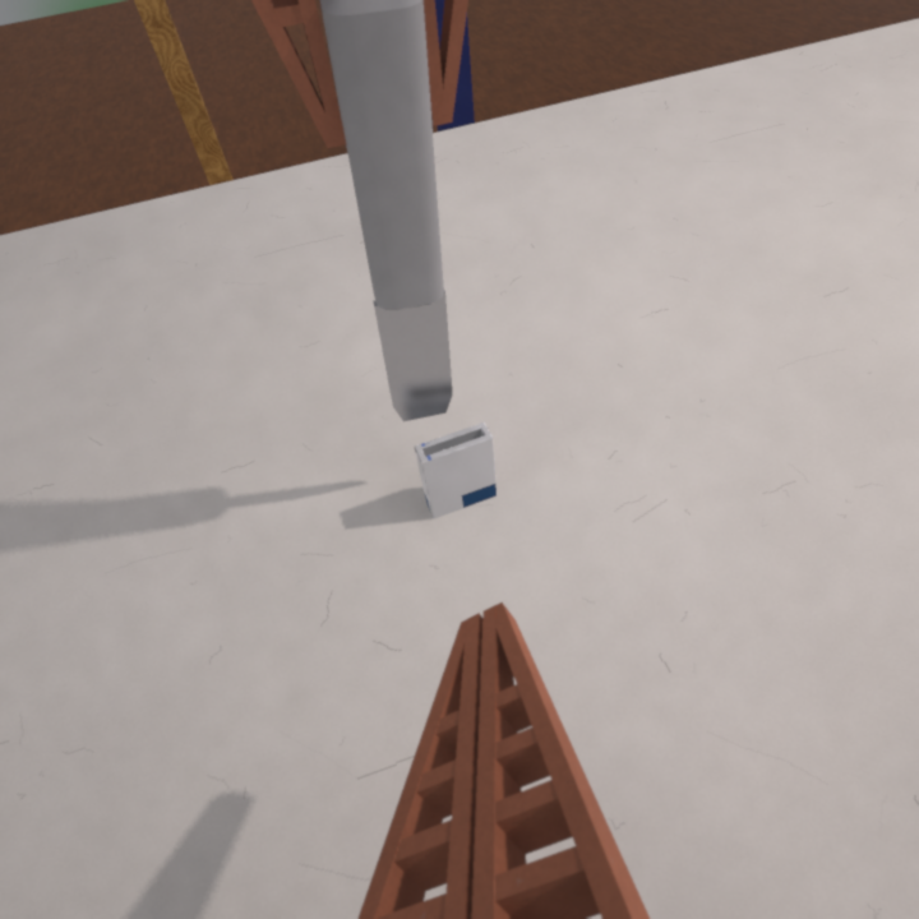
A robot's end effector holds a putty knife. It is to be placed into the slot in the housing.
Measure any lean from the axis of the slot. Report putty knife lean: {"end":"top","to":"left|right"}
{"end":"top","to":"right"}
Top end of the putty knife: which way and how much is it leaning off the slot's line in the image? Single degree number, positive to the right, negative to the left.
2.5°
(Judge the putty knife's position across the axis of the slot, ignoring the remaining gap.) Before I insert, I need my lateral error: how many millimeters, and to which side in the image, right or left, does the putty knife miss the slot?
7 mm, left
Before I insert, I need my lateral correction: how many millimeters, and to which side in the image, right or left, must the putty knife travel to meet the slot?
7 mm, right
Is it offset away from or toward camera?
Away
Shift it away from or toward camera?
Toward
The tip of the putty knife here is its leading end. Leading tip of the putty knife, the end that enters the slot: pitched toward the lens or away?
Away
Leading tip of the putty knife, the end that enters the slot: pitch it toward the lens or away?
Toward the lens
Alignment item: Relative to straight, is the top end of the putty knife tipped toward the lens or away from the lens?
The top end is tipped 2.7° toward the lens.
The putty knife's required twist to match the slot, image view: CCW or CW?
CCW
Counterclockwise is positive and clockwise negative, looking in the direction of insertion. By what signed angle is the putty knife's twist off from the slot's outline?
-7.8°
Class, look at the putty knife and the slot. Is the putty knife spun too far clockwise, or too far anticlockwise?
clockwise
